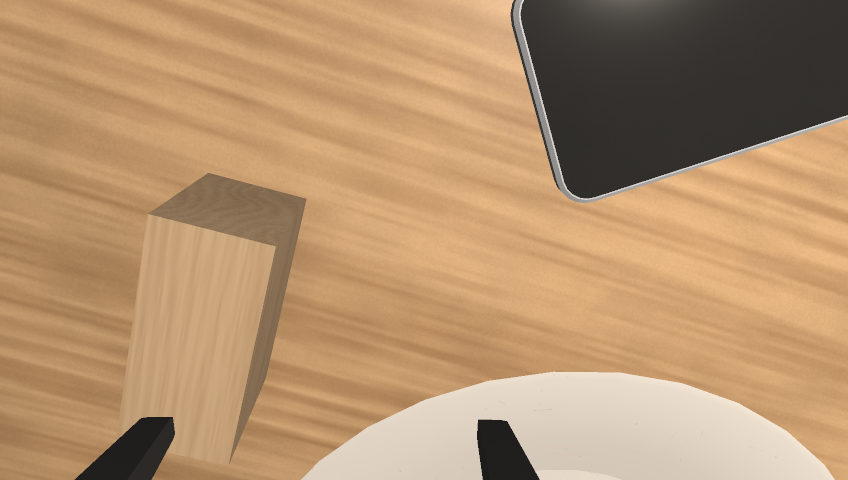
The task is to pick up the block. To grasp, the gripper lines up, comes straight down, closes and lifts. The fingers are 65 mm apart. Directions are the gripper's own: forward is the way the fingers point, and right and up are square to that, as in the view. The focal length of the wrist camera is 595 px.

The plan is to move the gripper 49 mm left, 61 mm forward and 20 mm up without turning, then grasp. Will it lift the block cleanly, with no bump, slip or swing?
Yes.

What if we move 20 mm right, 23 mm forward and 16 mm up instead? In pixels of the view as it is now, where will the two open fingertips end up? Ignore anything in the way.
(286, 311) and (553, 314)

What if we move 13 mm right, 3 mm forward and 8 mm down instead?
(241, 446) and (531, 448)

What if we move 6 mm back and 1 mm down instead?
(164, 447) and (479, 449)

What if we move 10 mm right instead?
(223, 425) and (525, 428)

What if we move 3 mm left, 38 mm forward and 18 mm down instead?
(222, 395) and (450, 398)

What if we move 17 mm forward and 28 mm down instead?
(212, 476) and (464, 478)

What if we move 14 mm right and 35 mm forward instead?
(276, 345) and (516, 348)
